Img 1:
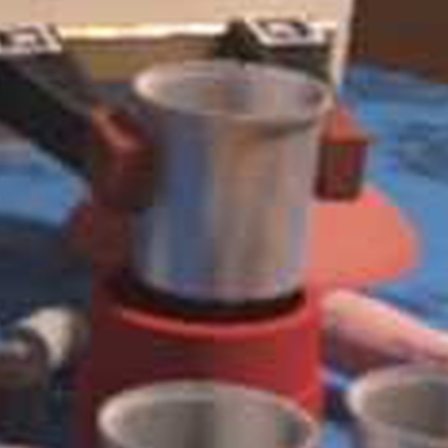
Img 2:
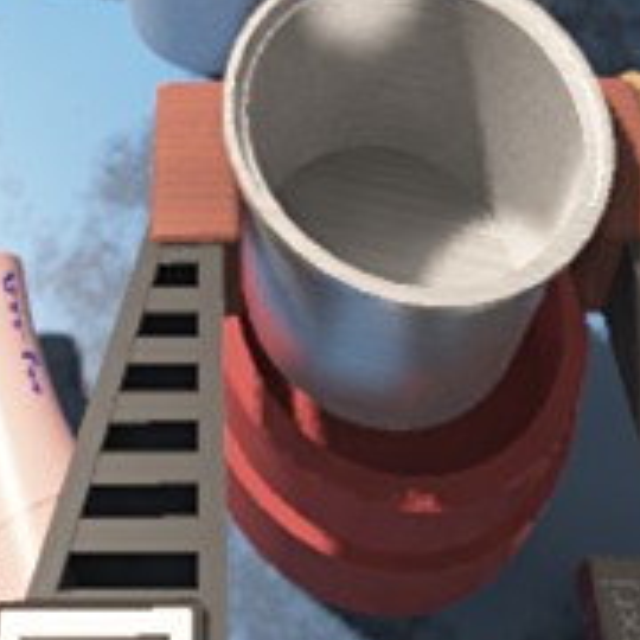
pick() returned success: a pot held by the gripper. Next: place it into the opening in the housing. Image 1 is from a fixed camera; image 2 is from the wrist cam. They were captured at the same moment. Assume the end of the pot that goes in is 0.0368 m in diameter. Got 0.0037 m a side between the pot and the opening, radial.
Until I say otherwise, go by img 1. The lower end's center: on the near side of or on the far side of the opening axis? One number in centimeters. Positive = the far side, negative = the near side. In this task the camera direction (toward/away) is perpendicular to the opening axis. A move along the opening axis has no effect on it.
+0.11
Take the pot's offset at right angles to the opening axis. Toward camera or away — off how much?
1.1 mm away from the camera.
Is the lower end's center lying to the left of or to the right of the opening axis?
Right
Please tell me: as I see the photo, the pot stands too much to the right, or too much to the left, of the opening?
Too much to the right
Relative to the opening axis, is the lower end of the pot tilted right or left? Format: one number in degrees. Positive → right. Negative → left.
0
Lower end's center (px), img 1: [217, 271]
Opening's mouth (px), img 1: [205, 291]
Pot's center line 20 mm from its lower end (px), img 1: [224, 182]
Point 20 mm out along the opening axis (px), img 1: [211, 203]
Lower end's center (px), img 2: [381, 272]
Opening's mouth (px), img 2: [396, 286]
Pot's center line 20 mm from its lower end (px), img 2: [396, 197]
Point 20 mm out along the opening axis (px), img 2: [413, 214]
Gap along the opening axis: 0.45 cm
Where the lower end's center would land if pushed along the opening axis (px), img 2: [378, 287]
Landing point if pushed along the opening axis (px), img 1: [215, 290]
